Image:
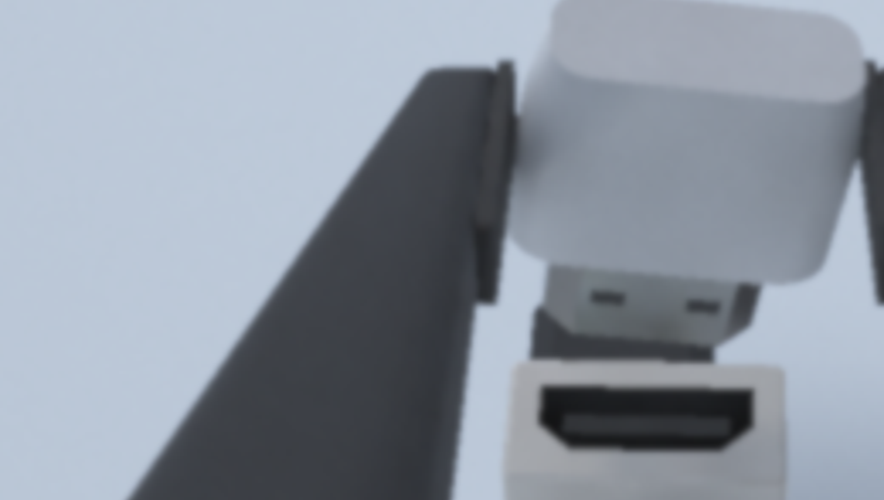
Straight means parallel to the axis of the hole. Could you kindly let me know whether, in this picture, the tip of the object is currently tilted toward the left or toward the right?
The tip is tilted toward the left.
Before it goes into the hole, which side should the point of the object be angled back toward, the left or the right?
It should be angled back toward the right.
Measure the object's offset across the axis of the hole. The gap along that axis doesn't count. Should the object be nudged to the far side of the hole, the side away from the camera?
No
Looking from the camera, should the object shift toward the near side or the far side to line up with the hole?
Near side
